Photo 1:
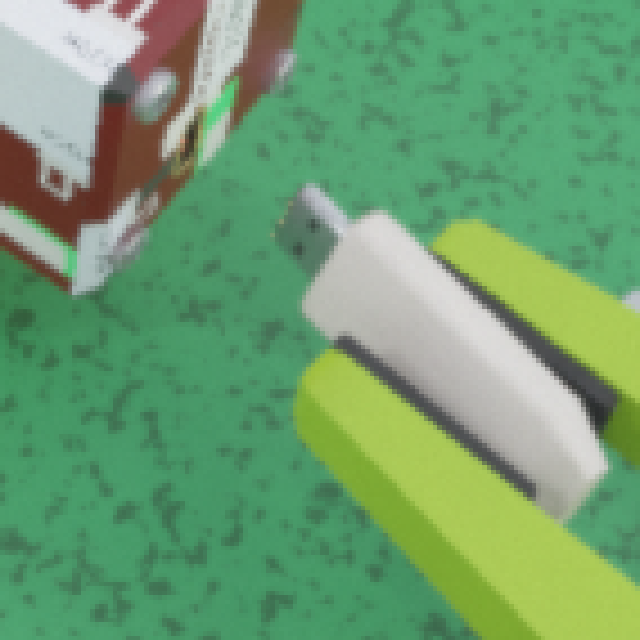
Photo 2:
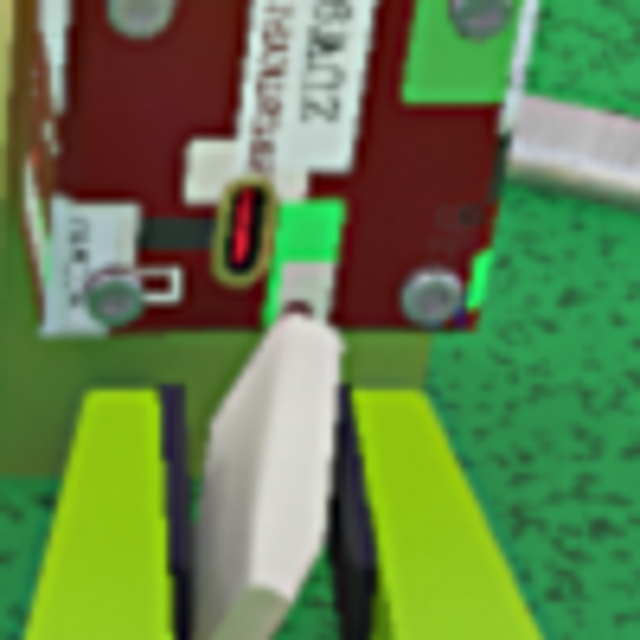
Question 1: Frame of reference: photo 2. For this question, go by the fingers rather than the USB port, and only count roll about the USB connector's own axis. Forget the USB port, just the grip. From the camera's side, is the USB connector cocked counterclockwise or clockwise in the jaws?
clockwise
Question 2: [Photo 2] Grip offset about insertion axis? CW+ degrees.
+25°
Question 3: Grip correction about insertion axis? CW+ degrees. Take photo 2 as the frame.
-25°
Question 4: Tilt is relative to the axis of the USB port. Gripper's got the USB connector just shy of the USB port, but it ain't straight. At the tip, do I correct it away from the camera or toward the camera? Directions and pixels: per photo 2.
Toward
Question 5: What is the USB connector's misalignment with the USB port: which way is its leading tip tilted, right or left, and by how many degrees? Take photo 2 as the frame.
Right, 13 degrees
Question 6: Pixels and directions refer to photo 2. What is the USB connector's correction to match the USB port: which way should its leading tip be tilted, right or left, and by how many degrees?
Left, 13 degrees
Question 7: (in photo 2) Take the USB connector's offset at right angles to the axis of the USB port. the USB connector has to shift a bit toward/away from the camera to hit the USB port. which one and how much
toward, 3.4 mm
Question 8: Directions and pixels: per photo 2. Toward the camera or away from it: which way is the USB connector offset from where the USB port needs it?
Away
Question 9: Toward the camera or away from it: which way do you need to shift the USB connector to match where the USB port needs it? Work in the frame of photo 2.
Toward
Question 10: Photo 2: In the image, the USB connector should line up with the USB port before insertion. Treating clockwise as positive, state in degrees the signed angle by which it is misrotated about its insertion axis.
+22°
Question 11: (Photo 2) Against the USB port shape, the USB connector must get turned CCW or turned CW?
CCW
